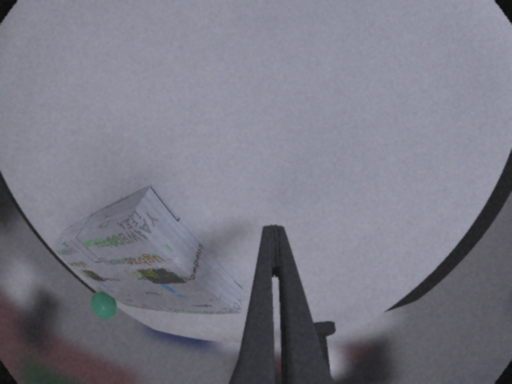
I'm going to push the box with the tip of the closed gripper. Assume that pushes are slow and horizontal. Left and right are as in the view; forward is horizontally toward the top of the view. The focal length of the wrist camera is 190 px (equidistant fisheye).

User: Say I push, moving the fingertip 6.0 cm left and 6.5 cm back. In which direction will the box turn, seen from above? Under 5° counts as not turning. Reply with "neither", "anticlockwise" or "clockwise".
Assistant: clockwise
